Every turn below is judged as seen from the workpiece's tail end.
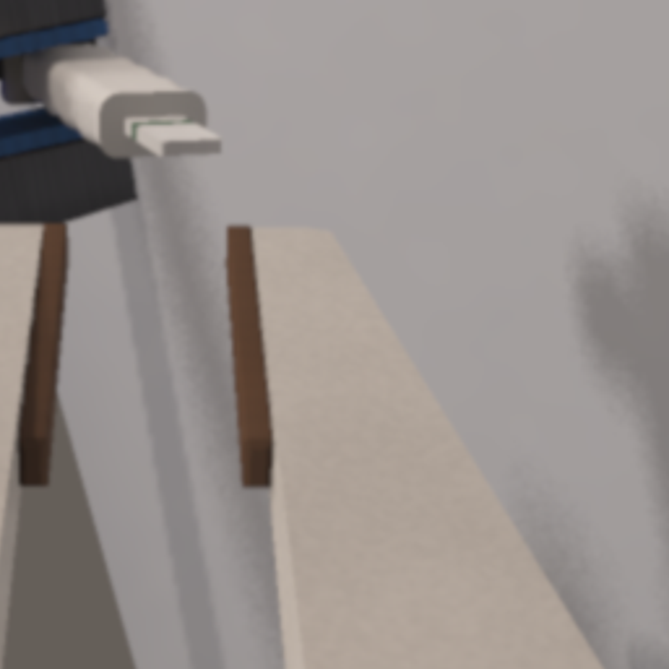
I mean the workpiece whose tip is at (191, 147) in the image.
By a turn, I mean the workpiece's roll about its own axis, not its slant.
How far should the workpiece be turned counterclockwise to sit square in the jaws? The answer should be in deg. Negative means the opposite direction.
-9
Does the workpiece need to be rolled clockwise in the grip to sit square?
Yes
